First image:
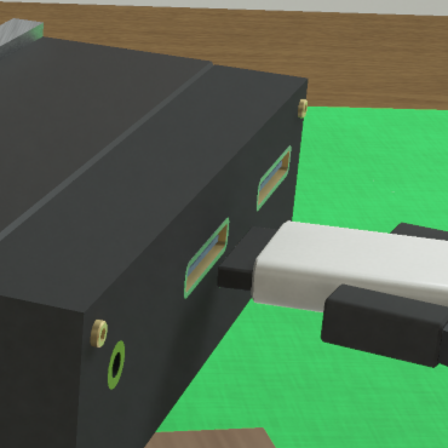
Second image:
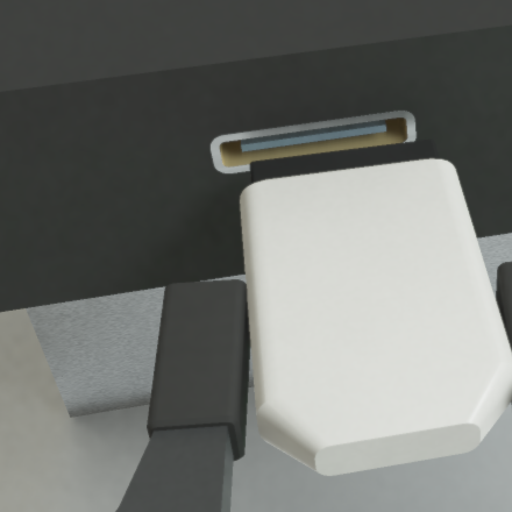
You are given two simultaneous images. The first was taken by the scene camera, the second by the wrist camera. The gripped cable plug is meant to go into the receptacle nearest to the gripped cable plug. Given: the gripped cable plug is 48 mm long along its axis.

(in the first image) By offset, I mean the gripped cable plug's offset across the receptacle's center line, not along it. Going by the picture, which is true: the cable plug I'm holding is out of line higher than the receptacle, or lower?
higher
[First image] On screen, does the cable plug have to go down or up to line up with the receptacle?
Down
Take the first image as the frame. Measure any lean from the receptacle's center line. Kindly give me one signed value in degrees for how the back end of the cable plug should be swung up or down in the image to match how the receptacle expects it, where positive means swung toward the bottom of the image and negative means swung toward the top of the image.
+3°
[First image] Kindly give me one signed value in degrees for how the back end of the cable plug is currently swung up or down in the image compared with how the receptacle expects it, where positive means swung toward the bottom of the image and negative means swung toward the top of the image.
-3°
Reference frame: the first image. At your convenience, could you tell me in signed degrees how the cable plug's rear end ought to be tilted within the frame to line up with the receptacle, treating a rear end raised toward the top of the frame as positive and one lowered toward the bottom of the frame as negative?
-3°
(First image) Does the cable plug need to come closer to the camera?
Yes.
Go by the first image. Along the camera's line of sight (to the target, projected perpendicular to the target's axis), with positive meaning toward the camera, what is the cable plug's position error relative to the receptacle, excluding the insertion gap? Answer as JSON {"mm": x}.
{"mm": -3.3}
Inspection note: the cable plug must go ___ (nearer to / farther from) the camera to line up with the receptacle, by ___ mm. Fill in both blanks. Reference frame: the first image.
Nearer to, 3.3 mm
